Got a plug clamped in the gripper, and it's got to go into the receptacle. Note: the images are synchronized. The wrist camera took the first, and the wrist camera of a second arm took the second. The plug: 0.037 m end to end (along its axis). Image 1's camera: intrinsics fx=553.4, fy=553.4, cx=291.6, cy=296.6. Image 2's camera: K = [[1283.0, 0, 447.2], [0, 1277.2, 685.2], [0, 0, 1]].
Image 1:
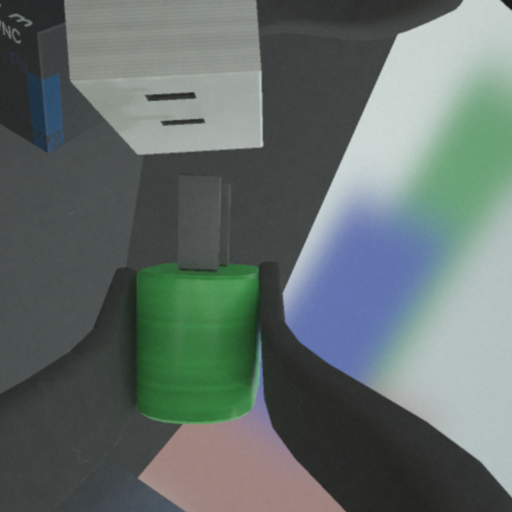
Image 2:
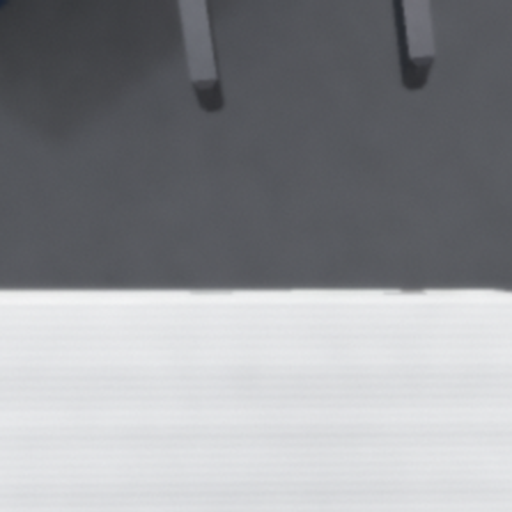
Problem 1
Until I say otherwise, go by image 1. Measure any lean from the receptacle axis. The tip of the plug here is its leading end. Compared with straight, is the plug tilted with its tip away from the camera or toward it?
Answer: It's tilted with its tip toward the camera.
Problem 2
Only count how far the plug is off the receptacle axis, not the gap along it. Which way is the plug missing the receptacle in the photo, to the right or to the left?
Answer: It's missing it to the right.
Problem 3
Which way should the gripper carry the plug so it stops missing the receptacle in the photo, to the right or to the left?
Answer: It should carry it to the left.
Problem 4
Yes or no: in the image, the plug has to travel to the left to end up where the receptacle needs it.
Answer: Yes
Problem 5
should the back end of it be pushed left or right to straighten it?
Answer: right
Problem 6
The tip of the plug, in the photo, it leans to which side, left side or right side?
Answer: right
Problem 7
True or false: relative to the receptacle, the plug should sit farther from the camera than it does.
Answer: True
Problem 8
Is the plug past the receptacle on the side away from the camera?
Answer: No
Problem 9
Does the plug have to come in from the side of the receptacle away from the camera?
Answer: No
